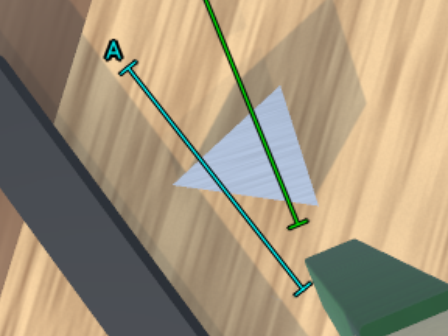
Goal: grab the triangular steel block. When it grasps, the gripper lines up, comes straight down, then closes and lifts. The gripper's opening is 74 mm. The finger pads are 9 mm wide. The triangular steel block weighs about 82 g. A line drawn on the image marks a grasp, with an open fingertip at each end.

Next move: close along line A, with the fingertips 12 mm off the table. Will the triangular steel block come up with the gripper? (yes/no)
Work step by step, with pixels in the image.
Open fingertips: (128, 67) and (302, 289)
Way in: clear.
The fingers overlap it by 8 mm from their tips.
Width at the pads: 14 mm
Once gripped, the pads press on it about 25° from head-on.
Weight: about 82 g
Center of mass: (256, 160), 12 mm horizontally from the middle of where it's gripped
The pads can hold that.
Answer: yes
